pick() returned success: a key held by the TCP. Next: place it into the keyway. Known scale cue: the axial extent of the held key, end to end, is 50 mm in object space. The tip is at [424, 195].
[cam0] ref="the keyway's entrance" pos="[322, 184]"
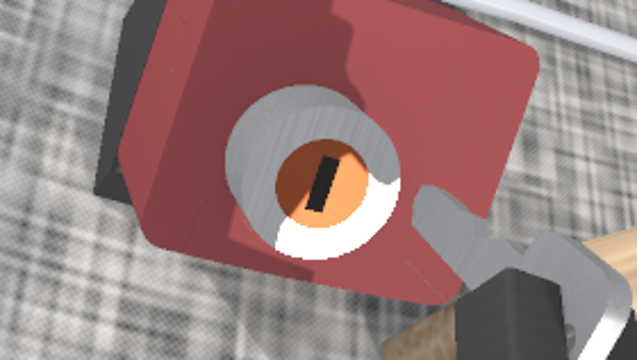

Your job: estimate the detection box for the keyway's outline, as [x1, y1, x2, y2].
[304, 155, 340, 213]

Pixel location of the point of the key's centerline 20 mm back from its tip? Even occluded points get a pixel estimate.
[479, 250]

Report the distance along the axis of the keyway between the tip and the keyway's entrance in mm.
6.2 mm

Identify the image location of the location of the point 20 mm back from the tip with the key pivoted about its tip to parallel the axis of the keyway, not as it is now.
[481, 246]

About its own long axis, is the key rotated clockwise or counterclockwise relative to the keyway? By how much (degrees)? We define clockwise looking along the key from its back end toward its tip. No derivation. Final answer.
8.6° clockwise

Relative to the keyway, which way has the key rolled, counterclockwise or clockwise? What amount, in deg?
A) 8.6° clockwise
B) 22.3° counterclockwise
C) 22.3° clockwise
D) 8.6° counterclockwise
A

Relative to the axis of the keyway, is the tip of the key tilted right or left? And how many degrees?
0.8° right

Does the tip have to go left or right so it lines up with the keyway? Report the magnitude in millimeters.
13.7 mm left

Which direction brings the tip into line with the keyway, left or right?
Left

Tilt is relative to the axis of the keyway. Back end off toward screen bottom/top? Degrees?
Toward screen bottom, 1.9°

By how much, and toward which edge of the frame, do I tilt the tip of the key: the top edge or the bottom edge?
1.9° toward the bottom edge

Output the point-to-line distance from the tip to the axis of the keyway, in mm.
13.8
